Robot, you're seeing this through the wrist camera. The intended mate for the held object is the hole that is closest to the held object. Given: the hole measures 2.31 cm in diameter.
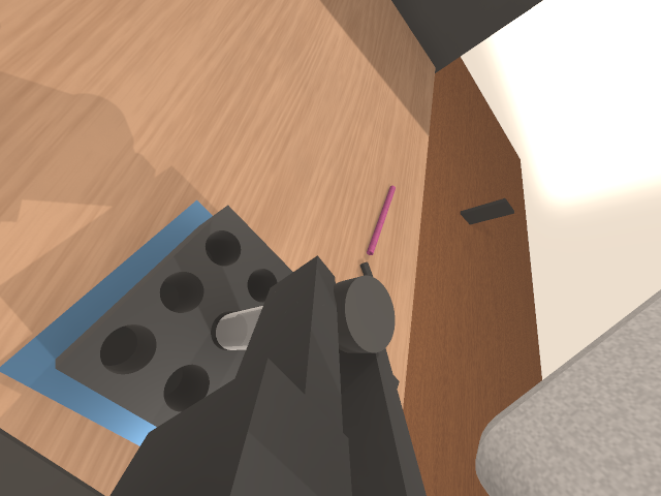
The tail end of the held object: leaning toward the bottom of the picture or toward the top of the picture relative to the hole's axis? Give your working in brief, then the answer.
Tip at [232, 331]
50 mm back along its center line: [277, 325]
If it were straight, that would be at [278, 331]
The difference has a component of 6.3 px toward the top of the picture
At about 2.16 px/mm, that's 6.3 / 2.16 = 2.9 mm
Its tail end leans asin(2.9 / 50) = 3° that way, so its tip points toward the bottom of the picture
So: Up
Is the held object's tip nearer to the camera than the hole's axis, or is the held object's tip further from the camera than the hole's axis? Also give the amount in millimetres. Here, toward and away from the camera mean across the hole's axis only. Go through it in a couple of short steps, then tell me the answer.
Tip at [232, 331], hole at [229, 330]
Gap along the axis ≈ 2.8 mm
Pushed straight in, it lands at [230, 331]
Its miss has a component of 1.1 px further from the camera
Scale that way ≈ 1.58 px/mm
Offset = 1.1 / 1.58 = 0.7 mm
So: 0.7 mm further
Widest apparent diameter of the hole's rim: 40 px
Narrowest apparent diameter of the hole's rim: 36 px
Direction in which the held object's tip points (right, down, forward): [-0.66, 0.26, 0.70]
